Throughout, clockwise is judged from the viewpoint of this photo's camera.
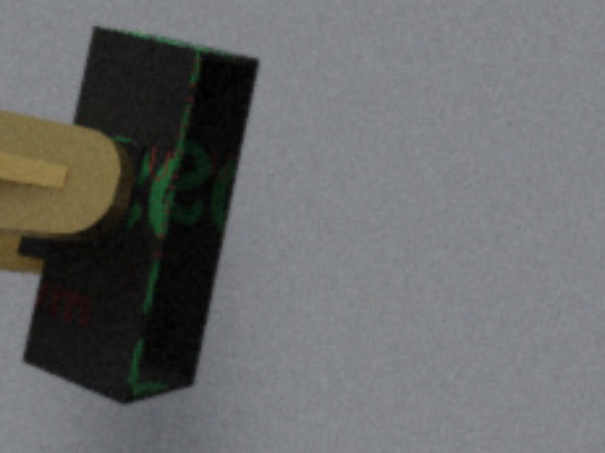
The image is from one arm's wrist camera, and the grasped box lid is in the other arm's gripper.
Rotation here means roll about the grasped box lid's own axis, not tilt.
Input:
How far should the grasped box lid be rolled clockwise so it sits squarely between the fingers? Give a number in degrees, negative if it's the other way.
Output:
17
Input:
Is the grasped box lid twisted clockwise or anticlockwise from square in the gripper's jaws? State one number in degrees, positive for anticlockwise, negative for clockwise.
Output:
17
